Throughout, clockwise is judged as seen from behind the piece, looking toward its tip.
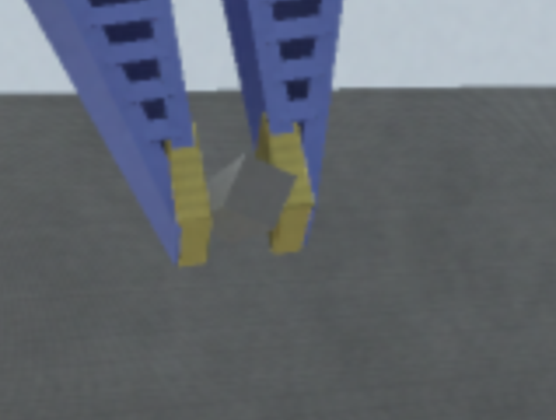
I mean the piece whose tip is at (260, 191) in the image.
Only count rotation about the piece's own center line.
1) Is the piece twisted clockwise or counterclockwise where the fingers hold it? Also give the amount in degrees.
Counterclockwise, 30.7°

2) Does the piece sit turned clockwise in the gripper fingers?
No
